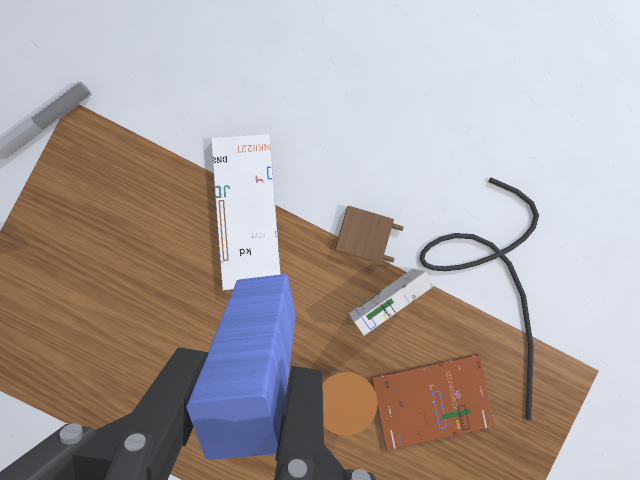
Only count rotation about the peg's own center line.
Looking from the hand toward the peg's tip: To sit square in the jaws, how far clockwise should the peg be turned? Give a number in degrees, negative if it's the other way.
+17

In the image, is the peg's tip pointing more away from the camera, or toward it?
away

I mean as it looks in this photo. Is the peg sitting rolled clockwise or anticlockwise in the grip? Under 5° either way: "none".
anticlockwise

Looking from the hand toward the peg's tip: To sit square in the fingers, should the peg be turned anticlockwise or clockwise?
clockwise

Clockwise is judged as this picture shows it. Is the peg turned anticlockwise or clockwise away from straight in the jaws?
anticlockwise
